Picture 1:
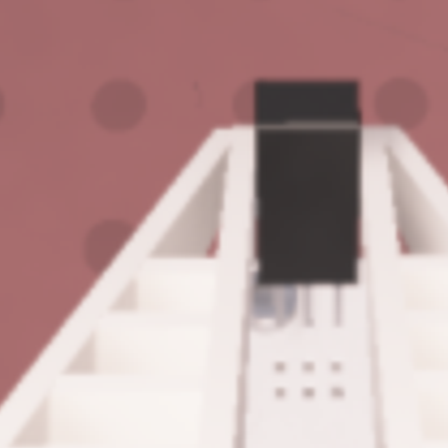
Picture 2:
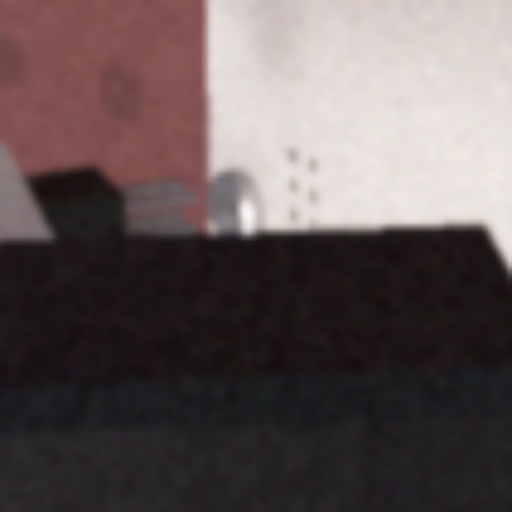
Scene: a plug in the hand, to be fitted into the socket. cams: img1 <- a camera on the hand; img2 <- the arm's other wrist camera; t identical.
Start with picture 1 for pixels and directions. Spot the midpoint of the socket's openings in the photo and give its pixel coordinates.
[309, 378]

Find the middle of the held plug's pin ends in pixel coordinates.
[308, 313]

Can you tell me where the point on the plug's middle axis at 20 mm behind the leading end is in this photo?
[307, 132]

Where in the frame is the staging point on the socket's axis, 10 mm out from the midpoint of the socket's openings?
[308, 315]

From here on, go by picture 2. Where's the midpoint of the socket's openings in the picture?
[301, 190]

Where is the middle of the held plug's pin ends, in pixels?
[189, 221]

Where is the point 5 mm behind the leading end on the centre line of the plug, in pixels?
[125, 231]

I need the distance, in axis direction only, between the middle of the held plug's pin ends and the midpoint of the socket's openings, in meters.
0.0104 m

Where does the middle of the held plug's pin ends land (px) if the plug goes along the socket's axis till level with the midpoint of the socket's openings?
[301, 190]

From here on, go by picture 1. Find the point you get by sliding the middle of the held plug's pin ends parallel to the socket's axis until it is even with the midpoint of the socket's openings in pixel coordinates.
[309, 379]

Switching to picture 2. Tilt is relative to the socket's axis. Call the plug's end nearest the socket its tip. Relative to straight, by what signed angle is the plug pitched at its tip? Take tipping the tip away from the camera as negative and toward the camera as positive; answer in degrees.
+11°

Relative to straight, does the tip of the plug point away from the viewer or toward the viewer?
toward

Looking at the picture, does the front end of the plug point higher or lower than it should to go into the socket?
lower

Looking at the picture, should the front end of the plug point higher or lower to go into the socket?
higher

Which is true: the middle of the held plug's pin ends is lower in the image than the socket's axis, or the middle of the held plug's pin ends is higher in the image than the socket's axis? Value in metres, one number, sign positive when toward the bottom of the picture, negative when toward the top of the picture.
0.0000

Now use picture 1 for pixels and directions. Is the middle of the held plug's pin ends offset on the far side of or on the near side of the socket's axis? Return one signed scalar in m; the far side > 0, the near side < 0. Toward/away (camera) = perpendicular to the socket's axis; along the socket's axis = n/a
-0.0001

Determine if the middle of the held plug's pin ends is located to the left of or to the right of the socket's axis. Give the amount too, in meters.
0.0000 m
